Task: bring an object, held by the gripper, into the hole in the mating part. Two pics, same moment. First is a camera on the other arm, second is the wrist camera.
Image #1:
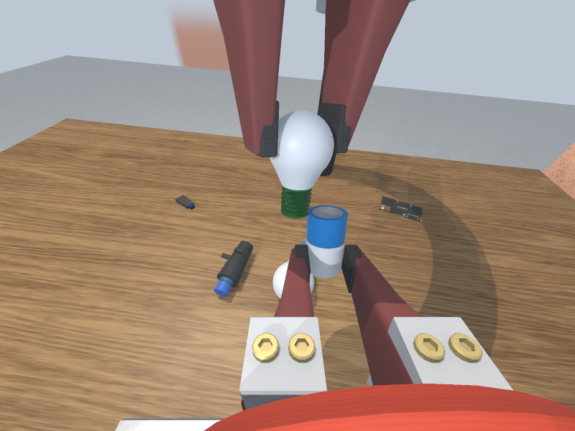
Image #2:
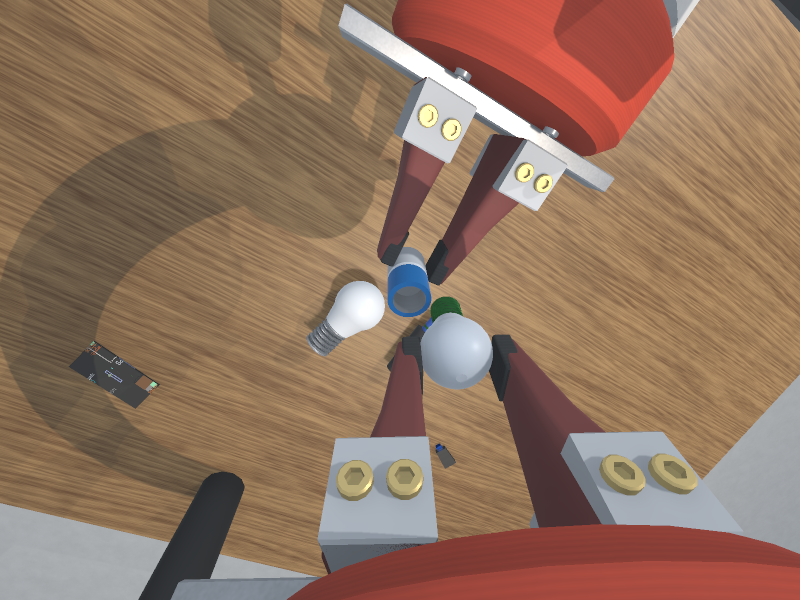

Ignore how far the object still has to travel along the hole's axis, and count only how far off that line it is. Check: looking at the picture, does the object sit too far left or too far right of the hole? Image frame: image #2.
Too far right

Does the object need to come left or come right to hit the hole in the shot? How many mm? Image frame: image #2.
Left, 13 mm

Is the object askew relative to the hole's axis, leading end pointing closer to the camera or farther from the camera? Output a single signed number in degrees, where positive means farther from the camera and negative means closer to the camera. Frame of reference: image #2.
+5

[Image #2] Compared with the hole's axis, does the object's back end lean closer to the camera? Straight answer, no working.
Yes
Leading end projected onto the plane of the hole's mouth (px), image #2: (444, 306)
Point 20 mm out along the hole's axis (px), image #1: (331, 164)
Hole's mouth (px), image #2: (409, 300)
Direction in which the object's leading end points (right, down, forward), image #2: [-0.01, -0.55, 0.83]
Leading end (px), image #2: (445, 308)
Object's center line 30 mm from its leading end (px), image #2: (457, 360)
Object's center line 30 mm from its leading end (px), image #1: (301, 135)

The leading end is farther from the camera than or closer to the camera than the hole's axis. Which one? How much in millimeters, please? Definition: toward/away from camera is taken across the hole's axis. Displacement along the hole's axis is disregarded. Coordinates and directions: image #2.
Farther, 6 mm

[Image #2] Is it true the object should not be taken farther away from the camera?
Yes
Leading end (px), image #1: (294, 212)
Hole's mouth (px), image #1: (327, 212)
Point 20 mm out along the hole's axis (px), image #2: (412, 335)
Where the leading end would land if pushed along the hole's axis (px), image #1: (294, 215)
